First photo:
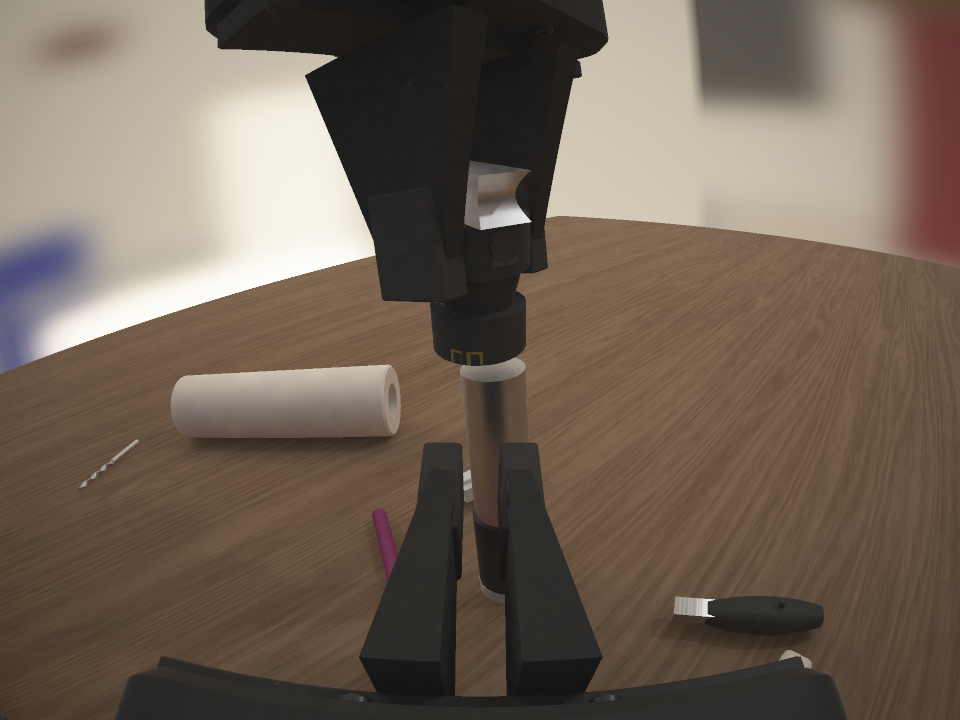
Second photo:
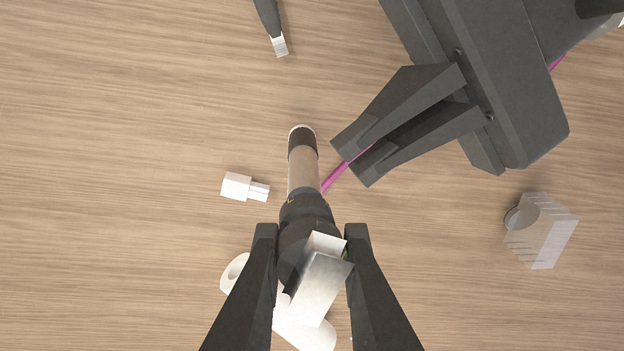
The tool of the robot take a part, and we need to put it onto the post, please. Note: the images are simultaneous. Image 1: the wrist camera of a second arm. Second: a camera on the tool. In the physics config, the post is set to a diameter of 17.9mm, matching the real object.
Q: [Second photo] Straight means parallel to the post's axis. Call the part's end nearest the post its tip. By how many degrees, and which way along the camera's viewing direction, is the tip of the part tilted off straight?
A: 5° away from the camera

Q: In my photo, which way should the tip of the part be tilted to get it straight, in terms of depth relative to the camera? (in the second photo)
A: Toward the camera

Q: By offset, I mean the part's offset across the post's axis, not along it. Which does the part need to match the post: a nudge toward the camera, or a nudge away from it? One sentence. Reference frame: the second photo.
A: It needs a nudge toward the camera.

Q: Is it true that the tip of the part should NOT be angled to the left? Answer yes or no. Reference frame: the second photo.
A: yes

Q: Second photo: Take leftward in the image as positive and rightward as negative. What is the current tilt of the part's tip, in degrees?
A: 3°
